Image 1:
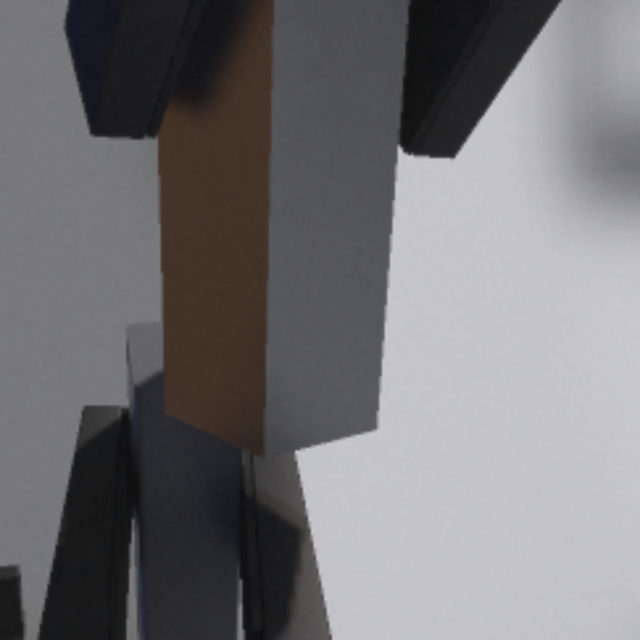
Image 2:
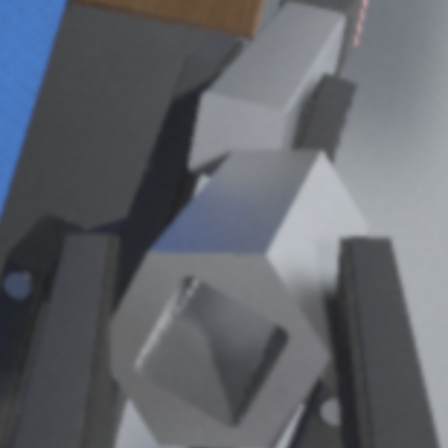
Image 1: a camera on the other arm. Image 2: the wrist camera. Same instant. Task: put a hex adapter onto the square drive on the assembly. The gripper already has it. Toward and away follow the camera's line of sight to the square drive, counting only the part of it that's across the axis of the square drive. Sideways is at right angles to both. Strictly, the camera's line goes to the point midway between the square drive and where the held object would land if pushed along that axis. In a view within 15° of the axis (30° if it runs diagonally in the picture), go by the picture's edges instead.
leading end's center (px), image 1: (274, 390)
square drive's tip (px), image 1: (183, 350)
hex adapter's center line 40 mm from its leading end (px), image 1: (283, 30)
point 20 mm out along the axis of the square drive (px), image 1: (182, 198)
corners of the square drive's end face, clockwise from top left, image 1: (124, 324), (228, 316), (246, 378), (134, 387)
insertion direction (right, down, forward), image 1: [0.01, 0.86, 0.51]
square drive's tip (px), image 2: (237, 142)
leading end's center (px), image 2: (280, 224)
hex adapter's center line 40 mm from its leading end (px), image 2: (226, 324)
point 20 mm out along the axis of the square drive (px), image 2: (205, 187)
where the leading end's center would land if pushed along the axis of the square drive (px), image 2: (281, 221)
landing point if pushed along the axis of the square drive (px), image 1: (274, 398)
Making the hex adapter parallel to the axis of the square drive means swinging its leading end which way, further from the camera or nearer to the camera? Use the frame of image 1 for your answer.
further
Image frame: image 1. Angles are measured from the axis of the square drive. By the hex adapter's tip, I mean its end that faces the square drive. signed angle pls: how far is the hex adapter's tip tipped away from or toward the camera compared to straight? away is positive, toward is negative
-4°
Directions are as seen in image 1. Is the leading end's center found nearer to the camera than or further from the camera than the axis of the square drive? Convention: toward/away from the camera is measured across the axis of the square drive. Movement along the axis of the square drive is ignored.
nearer
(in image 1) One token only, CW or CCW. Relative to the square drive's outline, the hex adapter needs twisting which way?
CCW
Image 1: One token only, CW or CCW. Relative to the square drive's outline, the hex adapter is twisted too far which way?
CW
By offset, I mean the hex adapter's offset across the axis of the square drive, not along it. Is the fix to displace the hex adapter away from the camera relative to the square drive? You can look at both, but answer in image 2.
No
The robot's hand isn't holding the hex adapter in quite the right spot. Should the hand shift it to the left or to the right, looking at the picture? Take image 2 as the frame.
It should shift it to the left.
